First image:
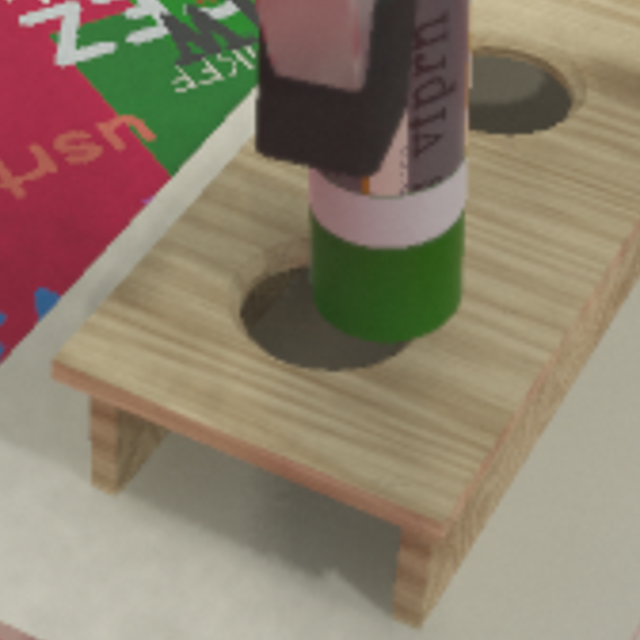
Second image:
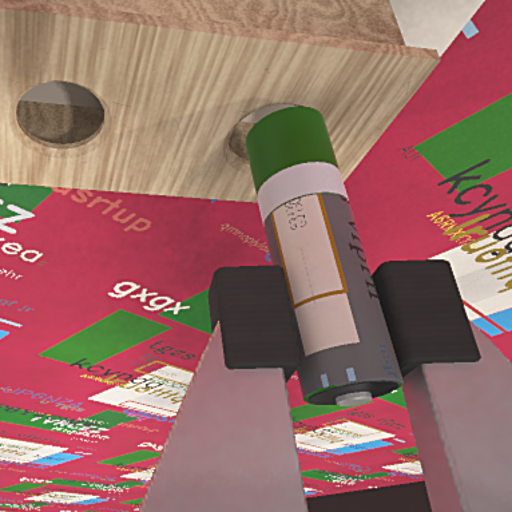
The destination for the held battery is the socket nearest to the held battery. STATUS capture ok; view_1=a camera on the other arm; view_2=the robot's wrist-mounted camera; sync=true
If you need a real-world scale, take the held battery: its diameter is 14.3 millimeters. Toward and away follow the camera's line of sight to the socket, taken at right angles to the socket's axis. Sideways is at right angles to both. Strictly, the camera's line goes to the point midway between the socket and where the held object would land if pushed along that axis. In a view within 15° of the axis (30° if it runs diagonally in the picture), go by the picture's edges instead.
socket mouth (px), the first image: (326, 301)
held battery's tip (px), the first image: (386, 291)
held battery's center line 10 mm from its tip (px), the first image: (386, 213)
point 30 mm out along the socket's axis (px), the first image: (346, 46)
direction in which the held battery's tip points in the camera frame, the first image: [0.07, 0.73, 0.68]
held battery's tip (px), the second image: (283, 132)
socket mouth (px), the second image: (272, 142)
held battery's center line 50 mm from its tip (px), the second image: (352, 394)
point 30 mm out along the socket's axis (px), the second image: (298, 273)
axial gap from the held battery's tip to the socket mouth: 3 mm
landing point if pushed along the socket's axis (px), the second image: (281, 119)
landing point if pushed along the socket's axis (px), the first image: (384, 317)
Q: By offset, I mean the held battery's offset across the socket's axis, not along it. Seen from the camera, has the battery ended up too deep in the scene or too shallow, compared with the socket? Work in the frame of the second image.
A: Too shallow
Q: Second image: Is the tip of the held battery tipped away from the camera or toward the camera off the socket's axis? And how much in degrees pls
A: toward, 5 degrees
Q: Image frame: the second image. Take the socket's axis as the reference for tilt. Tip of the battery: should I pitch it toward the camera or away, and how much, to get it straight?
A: Away, 5°
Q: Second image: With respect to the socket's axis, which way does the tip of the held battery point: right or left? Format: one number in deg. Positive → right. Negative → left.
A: -2
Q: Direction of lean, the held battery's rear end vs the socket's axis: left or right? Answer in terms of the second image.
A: right
